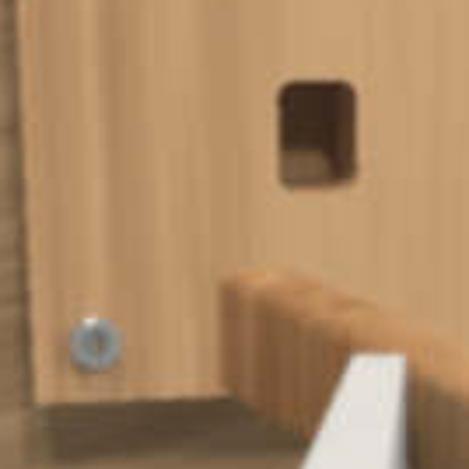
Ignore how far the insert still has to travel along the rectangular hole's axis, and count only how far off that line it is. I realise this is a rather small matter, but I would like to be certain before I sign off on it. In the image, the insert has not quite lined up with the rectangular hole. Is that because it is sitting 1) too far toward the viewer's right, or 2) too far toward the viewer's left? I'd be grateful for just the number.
2

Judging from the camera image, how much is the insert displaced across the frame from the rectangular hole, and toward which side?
10.3 mm toward the left

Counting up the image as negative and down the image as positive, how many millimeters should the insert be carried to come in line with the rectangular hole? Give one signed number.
-9.4 mm

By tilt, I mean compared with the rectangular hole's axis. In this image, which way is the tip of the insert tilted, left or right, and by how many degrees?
Left, 17 degrees

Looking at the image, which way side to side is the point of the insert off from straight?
Left

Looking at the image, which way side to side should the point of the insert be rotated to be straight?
Right

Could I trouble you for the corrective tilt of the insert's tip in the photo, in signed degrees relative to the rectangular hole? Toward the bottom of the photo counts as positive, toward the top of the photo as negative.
+3°
